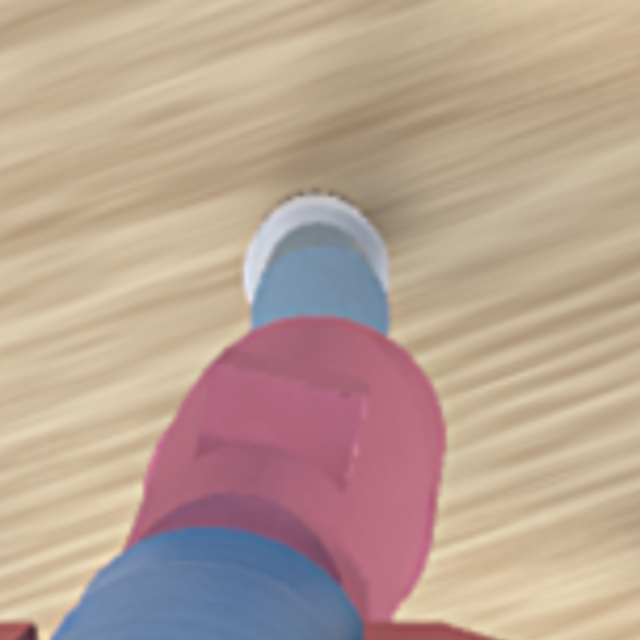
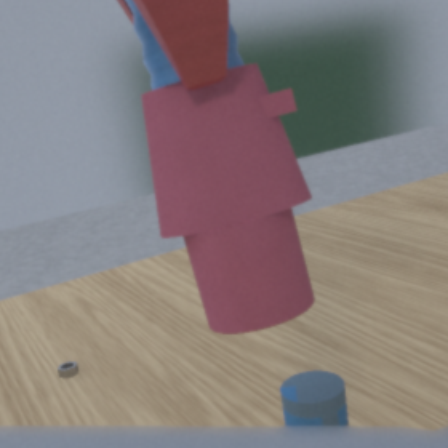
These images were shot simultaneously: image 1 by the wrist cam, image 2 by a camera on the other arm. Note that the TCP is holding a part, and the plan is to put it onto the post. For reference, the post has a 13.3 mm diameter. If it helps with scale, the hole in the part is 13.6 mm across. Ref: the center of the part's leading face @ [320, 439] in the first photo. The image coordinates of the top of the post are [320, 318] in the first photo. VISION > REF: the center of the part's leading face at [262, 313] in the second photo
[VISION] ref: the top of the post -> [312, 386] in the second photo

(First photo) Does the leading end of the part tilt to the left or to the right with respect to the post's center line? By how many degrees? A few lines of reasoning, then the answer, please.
Leading end at [320, 439]
30 mm back along its center line: [263, 571]
If it were straight, that would be at [324, 528]
The difference has a component of 60.9 px to the left
At about 15.49 px/mm, that's 60.9 / 15.49 = 3.9 mm
Its back end leans asin(3.9 / 30) = 7° that way, so its leading end points to the right
Final answer: Right, 7°

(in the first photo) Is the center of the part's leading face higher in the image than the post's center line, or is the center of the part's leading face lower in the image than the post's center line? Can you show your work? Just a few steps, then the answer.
Leading end at [320, 439], post at [320, 318]
Gap along the axis ≈ 18.0 mm
Pushed straight on, it lands at [318, 403]
Its miss has a component of 85.2 px toward the bottom of the picture
Scale that way ≈ 10.45 px/mm
Offset = 85.2 / 10.45 = 8.2 mm
Final answer: Lower

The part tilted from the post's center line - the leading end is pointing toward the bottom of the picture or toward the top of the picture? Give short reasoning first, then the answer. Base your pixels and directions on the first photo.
Leading end at [320, 439]
30 mm back along its center line: [263, 571]
If it were straight, that would be at [324, 528]
The difference has a component of 44.2 px toward the bottom of the picture
At about 14.83 px/mm, that's 44.2 / 14.83 = 3.0 mm
Its back end leans asin(3.0 / 30) = 6° that way, so its leading end points toward the top of the picture
Final answer: Up
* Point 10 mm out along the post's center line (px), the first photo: [321, 330]
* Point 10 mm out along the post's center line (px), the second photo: [307, 342]
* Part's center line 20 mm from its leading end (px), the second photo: [235, 214]
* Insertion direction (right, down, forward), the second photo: [0.13, 0.94, 0.33]
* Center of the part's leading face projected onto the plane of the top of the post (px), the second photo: [273, 394]

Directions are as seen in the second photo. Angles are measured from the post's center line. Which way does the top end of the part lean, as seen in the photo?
Left

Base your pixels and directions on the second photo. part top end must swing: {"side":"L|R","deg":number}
{"side":"R","deg":7}
